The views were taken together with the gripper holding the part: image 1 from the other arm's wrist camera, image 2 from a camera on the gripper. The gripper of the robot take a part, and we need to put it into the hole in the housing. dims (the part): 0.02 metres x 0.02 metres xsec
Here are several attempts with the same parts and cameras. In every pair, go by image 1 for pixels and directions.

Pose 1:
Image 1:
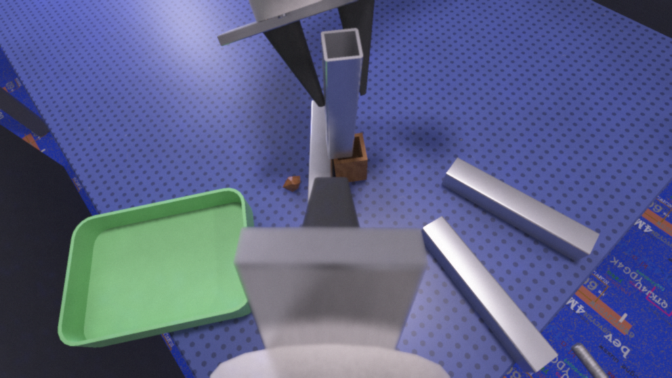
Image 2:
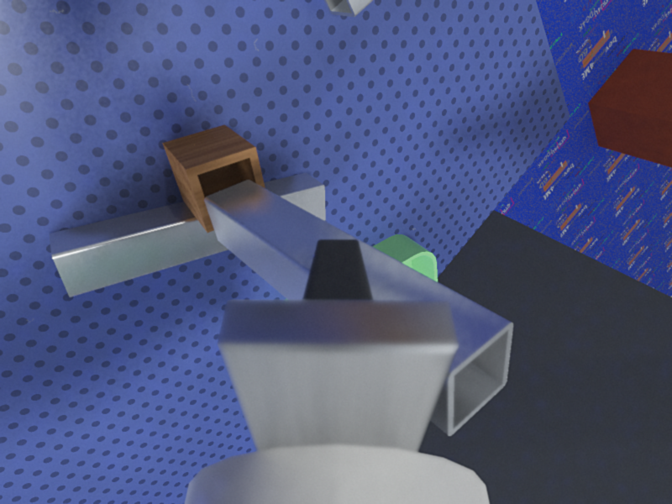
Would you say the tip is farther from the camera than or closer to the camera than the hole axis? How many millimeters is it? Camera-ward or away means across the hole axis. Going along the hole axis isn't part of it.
0.8 mm farther

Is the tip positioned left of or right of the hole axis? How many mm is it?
7.9 mm left

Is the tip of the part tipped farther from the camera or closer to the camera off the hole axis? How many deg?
5.8° farther
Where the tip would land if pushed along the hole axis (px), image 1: (339, 148)

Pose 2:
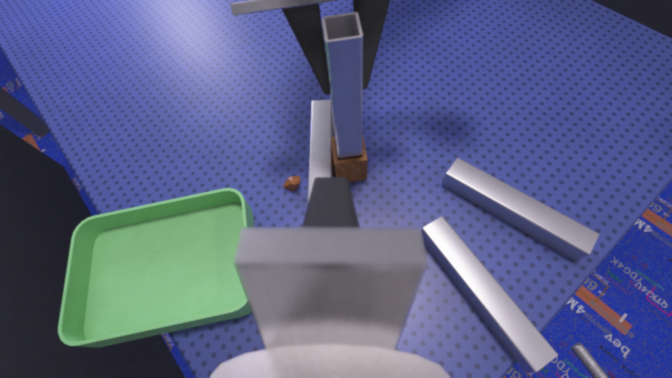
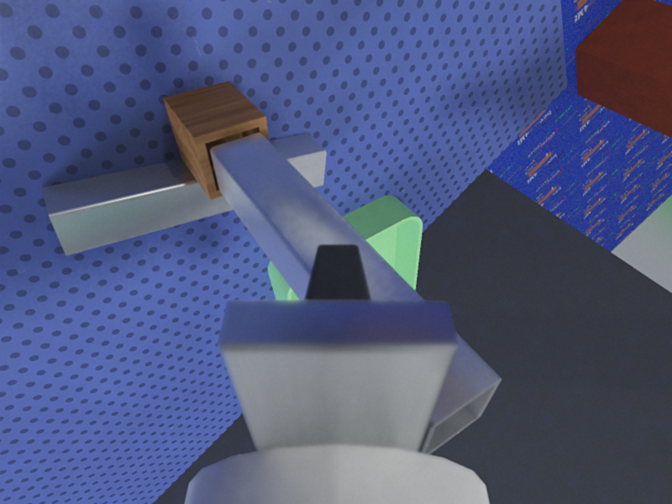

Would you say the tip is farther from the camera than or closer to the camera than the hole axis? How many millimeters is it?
0.0 mm

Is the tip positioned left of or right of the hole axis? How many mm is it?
0.0 mm

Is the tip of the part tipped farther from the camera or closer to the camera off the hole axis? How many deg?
0.0°
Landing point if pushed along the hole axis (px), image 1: (348, 148)

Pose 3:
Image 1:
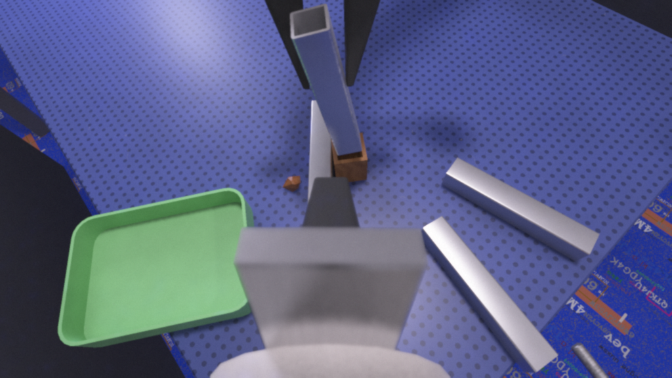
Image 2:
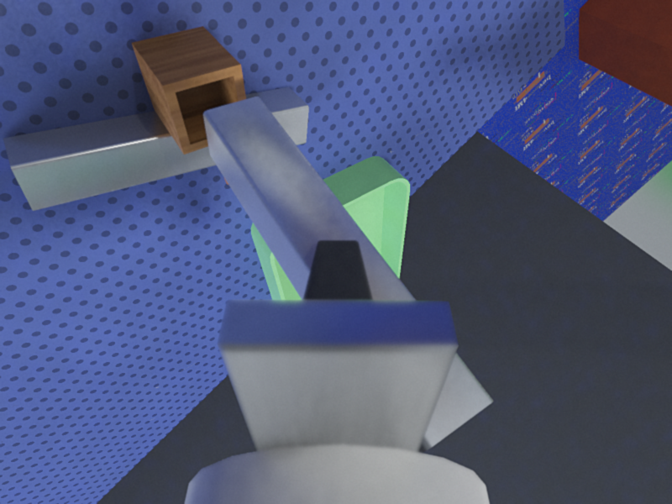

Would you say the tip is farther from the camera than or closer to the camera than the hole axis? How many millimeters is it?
3.1 mm closer

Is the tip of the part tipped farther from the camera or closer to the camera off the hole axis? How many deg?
0.7° farther
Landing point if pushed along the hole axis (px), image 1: (348, 151)

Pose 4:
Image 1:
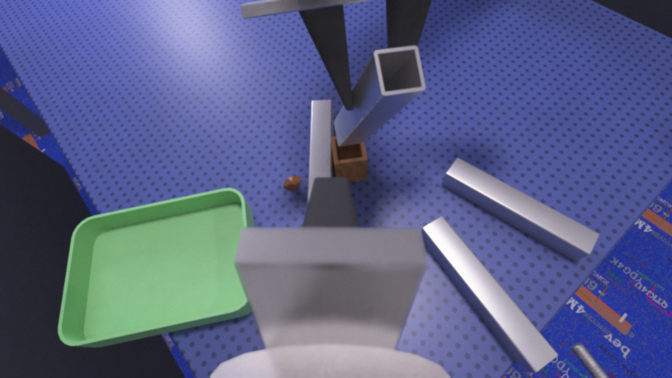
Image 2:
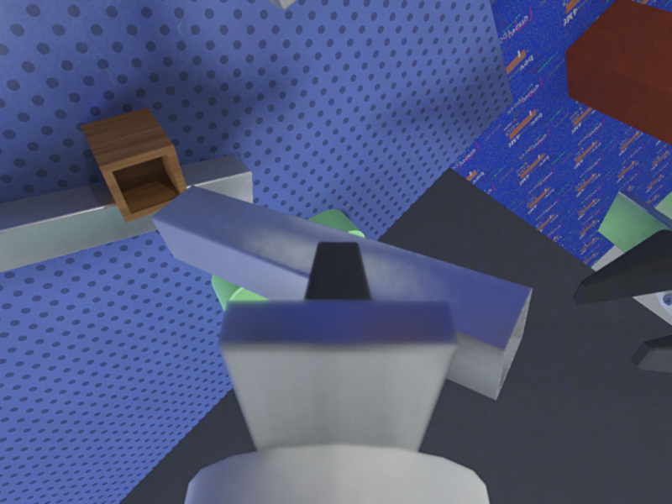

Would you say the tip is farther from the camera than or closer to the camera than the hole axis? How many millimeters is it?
4.5 mm closer

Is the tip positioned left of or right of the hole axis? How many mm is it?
0.8 mm right

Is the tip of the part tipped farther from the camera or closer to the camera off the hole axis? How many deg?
23.1° farther
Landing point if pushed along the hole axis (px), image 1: (349, 152)
